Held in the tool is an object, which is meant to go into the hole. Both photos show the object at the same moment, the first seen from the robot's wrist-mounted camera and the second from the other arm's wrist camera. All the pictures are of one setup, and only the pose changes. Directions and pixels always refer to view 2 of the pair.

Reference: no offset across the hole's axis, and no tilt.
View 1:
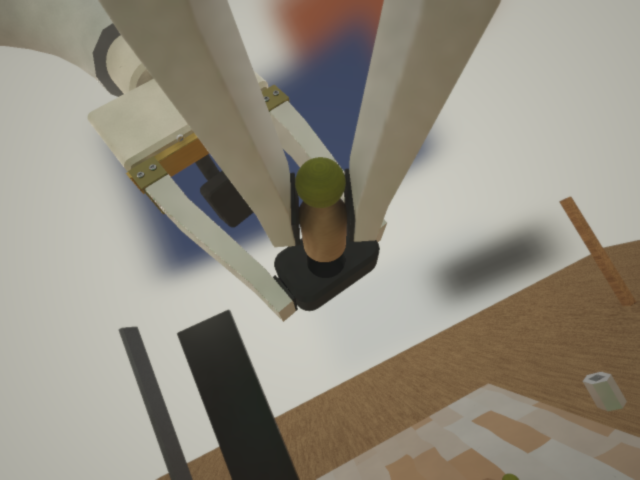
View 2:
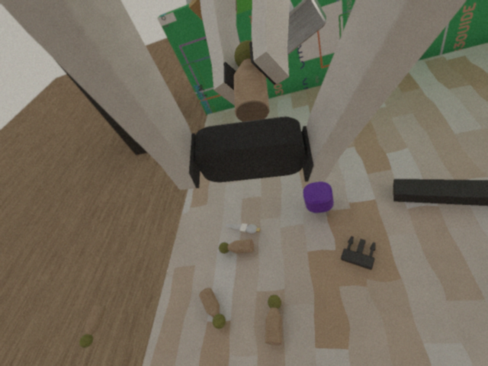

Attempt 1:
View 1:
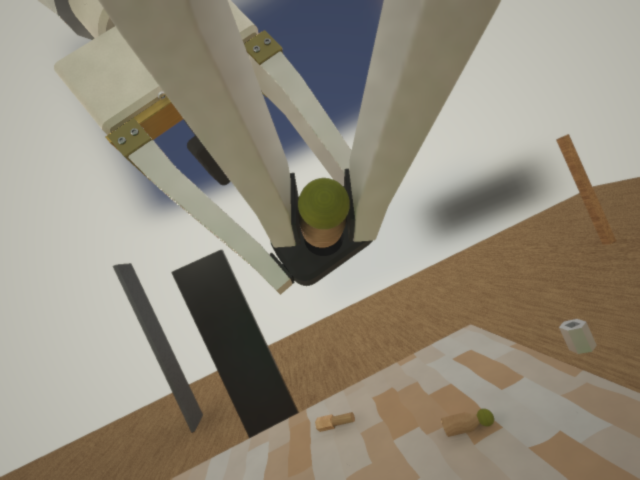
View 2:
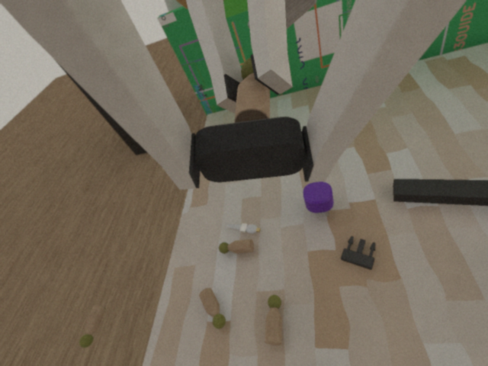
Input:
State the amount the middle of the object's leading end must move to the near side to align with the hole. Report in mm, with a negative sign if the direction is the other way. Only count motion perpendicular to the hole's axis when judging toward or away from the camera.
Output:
-1.6
